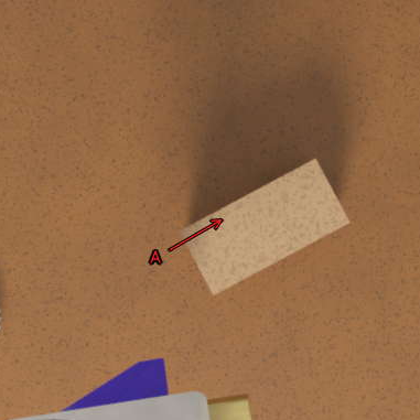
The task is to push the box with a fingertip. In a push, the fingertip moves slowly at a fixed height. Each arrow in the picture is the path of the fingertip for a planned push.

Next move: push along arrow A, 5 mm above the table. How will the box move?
It slides, and turns clockwise by about 15° (seen from above).
